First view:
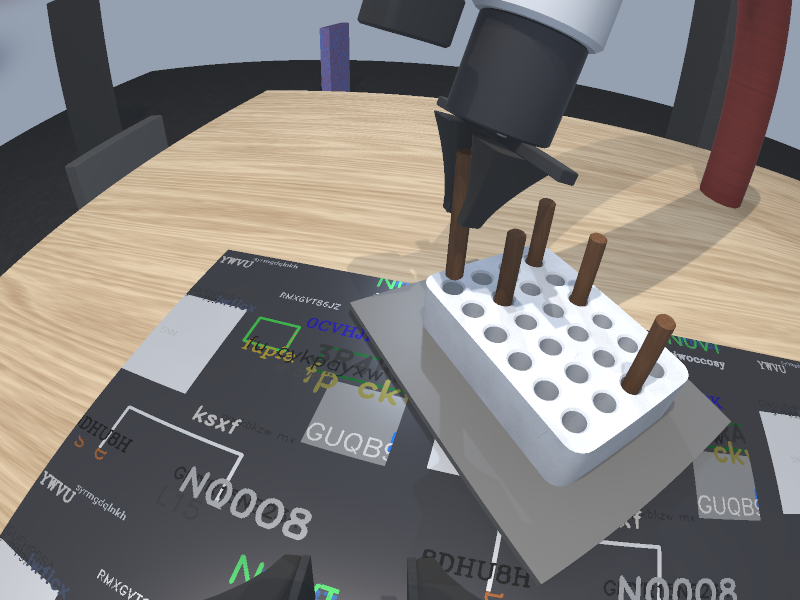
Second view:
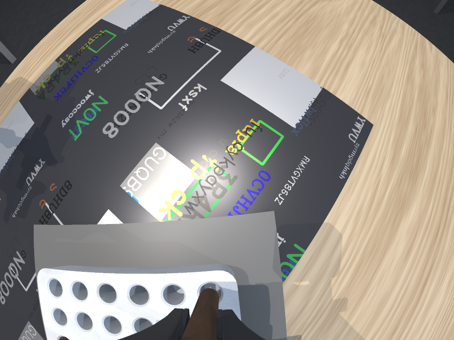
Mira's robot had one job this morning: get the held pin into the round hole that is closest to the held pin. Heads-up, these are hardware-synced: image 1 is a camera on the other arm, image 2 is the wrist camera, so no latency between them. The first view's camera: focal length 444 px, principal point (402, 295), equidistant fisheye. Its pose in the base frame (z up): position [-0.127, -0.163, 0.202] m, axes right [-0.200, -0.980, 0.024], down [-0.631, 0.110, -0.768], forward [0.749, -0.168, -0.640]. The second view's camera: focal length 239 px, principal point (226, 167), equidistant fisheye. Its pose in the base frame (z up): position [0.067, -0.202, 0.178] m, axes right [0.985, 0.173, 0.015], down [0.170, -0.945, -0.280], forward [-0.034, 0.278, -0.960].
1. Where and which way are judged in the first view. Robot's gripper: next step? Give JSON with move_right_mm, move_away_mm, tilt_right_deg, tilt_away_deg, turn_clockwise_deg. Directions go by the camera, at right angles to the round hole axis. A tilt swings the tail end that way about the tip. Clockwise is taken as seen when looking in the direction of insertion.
{"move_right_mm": 0.2, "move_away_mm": 0.2, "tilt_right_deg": 0, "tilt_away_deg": 0, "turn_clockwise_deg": 0}
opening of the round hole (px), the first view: (453, 286)
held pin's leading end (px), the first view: (454, 275)
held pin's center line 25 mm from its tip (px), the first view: (458, 239)
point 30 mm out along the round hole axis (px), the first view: (458, 244)
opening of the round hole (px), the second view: (210, 293)
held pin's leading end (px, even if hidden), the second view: (209, 296)
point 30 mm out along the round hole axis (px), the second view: (206, 308)
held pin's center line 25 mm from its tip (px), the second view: (206, 310)
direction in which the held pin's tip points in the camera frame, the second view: [-0.02, 0.28, 0.96]
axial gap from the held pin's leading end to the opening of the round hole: 8.4 mm
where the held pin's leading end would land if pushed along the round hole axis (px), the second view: (210, 293)
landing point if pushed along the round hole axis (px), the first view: (452, 287)
